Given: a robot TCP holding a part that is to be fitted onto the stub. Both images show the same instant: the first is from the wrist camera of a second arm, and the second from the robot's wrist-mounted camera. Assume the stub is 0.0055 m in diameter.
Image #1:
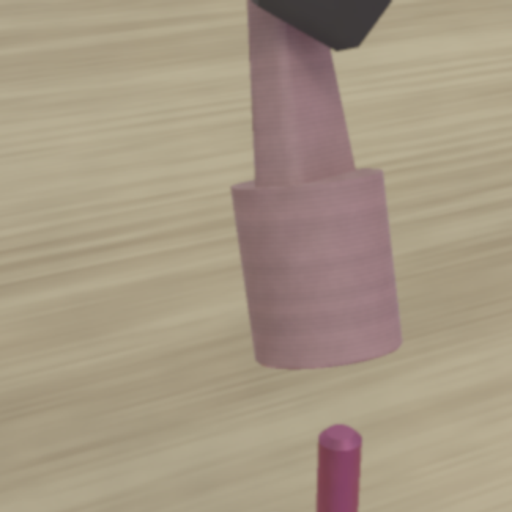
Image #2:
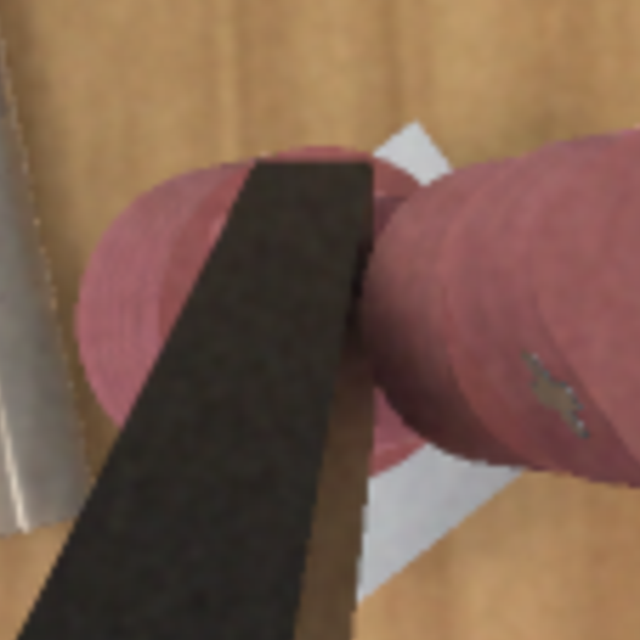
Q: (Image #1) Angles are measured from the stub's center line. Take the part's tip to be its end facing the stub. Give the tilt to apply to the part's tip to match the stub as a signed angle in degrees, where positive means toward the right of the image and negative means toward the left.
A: -9.3°

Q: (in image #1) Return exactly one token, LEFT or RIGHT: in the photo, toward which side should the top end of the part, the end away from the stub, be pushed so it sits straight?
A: RIGHT

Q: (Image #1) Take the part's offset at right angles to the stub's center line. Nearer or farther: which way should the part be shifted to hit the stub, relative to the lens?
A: Farther

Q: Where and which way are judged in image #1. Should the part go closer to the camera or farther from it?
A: Farther

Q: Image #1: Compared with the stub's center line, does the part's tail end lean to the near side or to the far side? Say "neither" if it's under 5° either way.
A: far side

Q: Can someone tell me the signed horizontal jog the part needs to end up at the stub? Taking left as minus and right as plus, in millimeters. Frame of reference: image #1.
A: +2 mm

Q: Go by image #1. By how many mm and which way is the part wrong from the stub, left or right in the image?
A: 2 mm left
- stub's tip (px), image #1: (340, 431)
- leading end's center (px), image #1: (329, 352)
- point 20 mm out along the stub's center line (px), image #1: (346, 290)
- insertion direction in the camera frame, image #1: [-0.09, 0.81, 0.57]
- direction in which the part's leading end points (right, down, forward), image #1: [0.10, 0.95, 0.28]
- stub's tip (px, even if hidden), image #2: (274, 364)
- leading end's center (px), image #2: (223, 316)
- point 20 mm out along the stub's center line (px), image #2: (239, 366)
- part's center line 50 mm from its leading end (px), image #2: (529, 310)
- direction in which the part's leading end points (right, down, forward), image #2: [-0.36, 0.21, 0.91]
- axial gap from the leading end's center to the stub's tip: 13 mm
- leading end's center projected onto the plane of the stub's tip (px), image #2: (247, 318)
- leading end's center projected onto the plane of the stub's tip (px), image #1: (326, 444)

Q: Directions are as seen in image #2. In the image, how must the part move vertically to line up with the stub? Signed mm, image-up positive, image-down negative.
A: -3 mm

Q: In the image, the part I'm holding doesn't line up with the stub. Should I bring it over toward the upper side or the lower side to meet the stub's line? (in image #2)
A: lower
